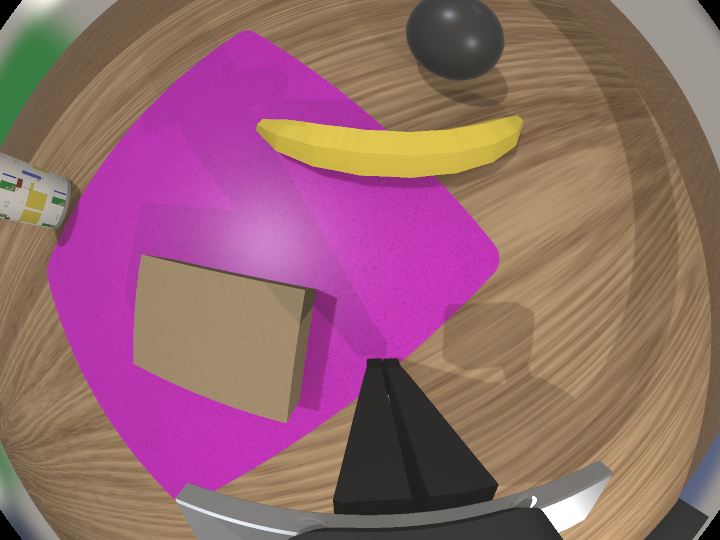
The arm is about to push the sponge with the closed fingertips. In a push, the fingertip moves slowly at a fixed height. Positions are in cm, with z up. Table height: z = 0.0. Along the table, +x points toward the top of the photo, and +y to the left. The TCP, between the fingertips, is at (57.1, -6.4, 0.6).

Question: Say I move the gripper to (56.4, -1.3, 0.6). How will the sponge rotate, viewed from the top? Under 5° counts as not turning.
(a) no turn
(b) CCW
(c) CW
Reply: c

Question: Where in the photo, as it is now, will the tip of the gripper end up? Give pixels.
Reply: (283, 376)

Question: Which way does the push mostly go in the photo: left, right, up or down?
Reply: left

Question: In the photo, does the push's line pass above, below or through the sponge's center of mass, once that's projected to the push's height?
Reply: Below it

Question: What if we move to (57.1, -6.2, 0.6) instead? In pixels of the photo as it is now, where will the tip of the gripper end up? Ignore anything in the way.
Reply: (378, 365)
